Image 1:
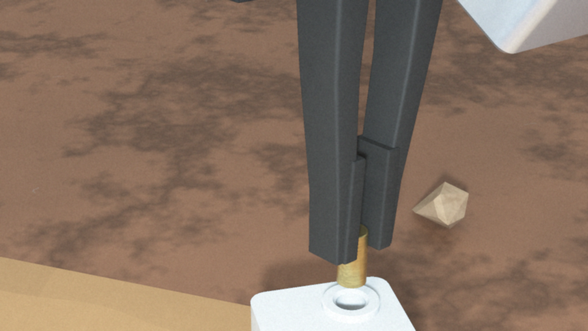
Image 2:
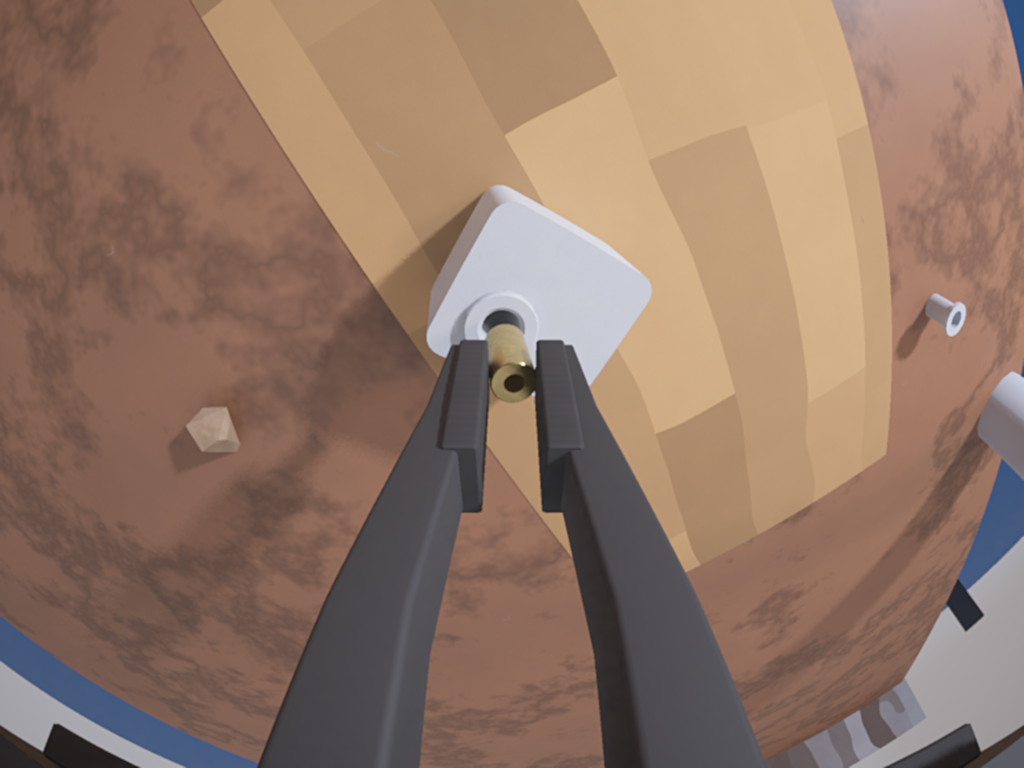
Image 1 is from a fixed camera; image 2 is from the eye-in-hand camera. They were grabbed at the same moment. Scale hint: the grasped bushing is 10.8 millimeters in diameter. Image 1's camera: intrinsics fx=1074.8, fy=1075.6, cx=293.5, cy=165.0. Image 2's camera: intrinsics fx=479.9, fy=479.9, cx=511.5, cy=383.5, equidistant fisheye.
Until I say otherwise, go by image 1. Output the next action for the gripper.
It's lined up and straight, so slide it straight in.
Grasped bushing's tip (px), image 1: (351, 280)
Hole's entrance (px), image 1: (350, 299)
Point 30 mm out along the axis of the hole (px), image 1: (353, 229)
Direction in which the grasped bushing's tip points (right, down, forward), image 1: [0.00, 0.88, 0.47]
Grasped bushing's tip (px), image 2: (504, 342)
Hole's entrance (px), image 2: (501, 329)
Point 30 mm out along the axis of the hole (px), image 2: (514, 384)
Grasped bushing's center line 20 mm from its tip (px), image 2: (513, 381)
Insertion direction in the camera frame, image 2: [-0.12, -0.51, 0.85]
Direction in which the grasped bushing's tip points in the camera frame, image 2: [-0.12, -0.51, 0.85]
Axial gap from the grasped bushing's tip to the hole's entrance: 8.5 mm
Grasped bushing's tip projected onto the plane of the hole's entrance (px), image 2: (501, 329)
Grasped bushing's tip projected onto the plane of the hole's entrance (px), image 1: (350, 299)
